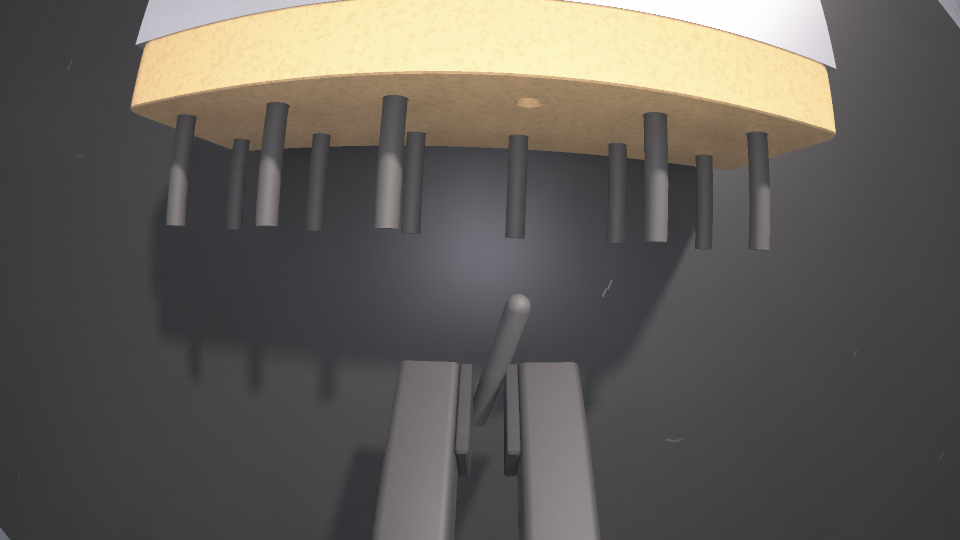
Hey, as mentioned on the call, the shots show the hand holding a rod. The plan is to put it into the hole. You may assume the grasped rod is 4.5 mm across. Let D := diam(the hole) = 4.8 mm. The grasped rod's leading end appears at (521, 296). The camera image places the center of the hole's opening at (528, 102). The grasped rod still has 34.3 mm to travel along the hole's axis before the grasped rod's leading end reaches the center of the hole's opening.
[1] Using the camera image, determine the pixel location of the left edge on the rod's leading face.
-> (515, 295)
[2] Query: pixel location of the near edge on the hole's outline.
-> (528, 98)
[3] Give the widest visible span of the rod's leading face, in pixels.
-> 12 px
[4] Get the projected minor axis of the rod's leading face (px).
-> 6 px
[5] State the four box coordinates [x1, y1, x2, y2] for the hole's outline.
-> [515, 98, 542, 107]
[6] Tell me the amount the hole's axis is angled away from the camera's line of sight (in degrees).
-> 70°
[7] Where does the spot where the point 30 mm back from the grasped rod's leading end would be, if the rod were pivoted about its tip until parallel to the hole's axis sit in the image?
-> (511, 454)
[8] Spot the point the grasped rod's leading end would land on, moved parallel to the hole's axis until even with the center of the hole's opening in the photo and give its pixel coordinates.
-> (528, 102)
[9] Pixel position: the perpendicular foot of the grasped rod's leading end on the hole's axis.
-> (521, 296)
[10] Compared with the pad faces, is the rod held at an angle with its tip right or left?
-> Right
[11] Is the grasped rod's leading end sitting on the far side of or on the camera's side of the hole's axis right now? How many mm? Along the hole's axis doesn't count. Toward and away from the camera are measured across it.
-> 0 mm
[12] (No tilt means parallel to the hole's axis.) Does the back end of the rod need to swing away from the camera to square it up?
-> No
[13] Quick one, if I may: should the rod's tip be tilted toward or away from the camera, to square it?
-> Away
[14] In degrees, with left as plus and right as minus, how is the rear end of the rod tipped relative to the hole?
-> +14°
